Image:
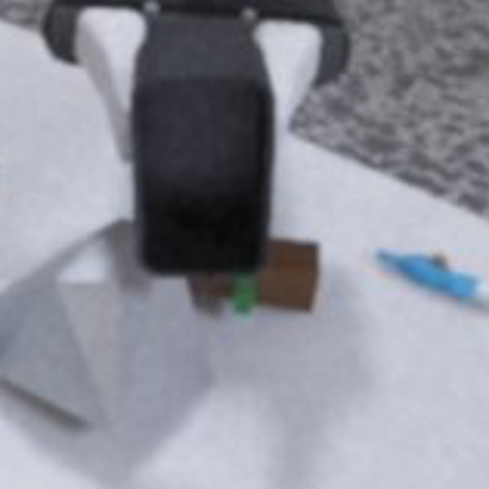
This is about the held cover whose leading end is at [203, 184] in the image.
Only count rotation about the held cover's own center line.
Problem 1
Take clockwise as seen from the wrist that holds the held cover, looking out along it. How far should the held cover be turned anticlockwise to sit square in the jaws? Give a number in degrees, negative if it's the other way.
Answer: +5

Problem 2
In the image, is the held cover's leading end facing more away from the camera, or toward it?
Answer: toward
